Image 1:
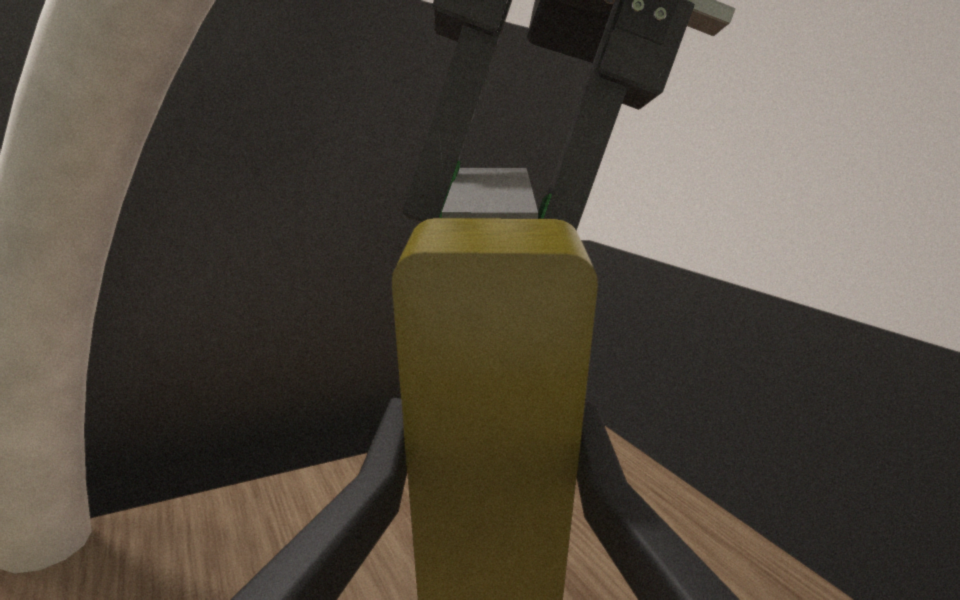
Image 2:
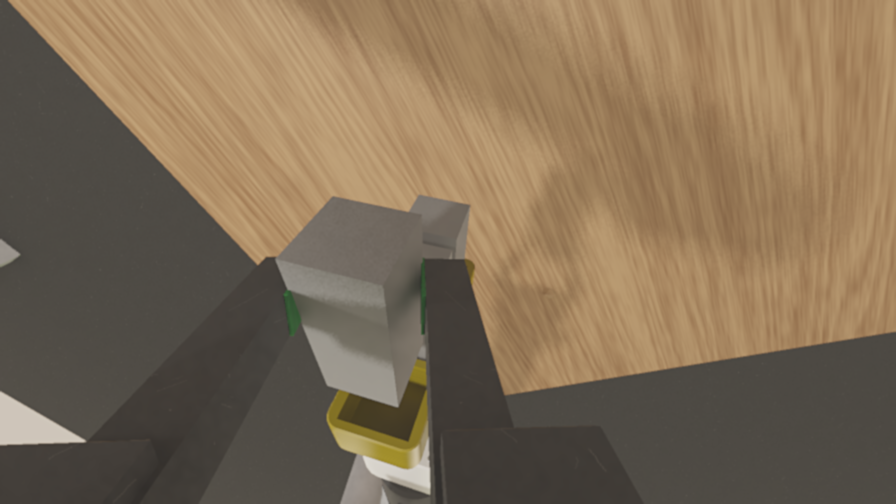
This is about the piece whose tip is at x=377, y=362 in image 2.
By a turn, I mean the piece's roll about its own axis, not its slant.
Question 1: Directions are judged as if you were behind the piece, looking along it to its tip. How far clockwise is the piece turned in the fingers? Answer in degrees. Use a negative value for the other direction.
18.9
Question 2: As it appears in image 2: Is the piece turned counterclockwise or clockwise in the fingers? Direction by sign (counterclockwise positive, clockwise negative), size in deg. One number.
-18.9
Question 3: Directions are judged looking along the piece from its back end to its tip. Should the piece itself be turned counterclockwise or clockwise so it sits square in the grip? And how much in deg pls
counterclockwise, 18.9 degrees
